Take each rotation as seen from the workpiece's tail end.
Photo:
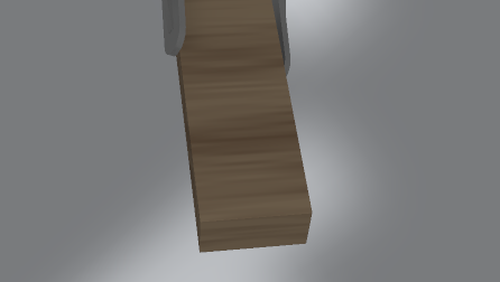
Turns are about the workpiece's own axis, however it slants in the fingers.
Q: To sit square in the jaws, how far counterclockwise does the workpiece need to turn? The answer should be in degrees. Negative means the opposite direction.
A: 24
